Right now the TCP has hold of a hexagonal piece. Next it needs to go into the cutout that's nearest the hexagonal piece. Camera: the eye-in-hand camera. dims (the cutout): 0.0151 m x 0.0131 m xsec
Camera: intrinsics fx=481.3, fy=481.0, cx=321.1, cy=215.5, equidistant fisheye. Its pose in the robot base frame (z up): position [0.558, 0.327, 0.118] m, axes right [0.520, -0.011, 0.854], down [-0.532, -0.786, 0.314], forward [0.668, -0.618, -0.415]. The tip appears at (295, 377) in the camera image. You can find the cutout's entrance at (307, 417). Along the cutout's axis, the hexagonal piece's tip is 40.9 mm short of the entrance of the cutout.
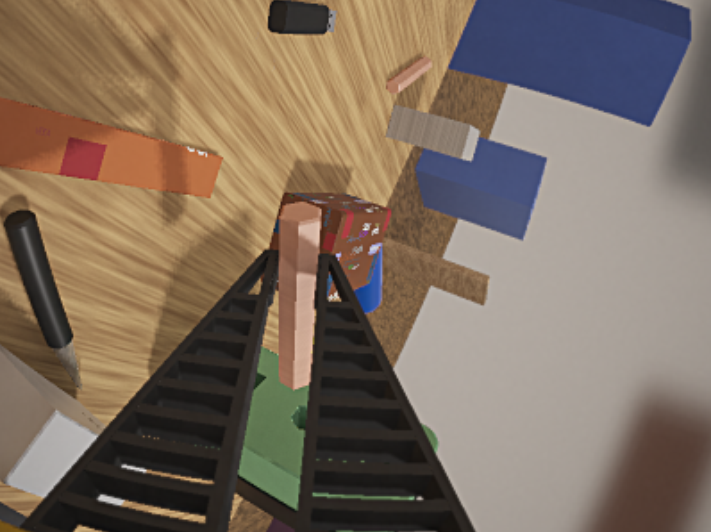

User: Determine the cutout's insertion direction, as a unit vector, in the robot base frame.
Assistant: [-0.13, -0.99, 0.00]
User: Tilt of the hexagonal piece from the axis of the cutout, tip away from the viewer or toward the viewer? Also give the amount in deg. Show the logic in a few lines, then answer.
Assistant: If it were straight, the hexagonal piece would be seen about 39° from end-on
It's seen about 39° from end-on
Its tail end leans 39 - 39 = 0°
Final answer: 0°
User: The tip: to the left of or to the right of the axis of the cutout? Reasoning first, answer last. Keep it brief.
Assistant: Tip at (295, 377), cutout at (307, 417)
Gap along the axis ≈ 40.9 mm
Pushed straight in, it lands at (293, 434)
Its miss has a component of 13.3 px to the left
Scale that way ≈ 2.26 px/mm
Offset = 13.3 / 2.26 = 5.9 mm
Final answer: Left
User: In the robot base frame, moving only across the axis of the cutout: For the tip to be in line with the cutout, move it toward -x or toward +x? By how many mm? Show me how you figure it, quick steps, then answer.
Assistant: Move to the right ≈ 5.9 mm, along [0.51, -0.07, 0.86]
Move away from the viewer ≈ 9.6 mm, along [0.85, -0.11, -0.51]
x: 5.9 × 0.51 + 9.6 × 0.85 = 11.2 mm
Final answer: +x, 11.2 mm
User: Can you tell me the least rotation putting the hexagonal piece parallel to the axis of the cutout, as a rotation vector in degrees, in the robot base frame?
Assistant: [0, 0, 0]
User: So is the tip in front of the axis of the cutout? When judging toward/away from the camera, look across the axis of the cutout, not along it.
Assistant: Yes
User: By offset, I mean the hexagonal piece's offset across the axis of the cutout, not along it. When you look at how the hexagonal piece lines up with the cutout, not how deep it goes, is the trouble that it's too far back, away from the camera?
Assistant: No
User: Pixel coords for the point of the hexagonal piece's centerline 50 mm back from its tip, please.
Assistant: (298, 275)
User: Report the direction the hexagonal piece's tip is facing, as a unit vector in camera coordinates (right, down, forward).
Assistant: [-0.06, 0.85, 0.53]
